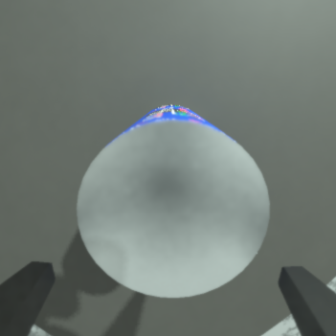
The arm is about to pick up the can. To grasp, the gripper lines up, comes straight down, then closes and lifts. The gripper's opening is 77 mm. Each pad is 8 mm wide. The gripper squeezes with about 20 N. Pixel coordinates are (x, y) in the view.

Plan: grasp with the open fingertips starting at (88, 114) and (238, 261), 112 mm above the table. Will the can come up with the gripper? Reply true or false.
true
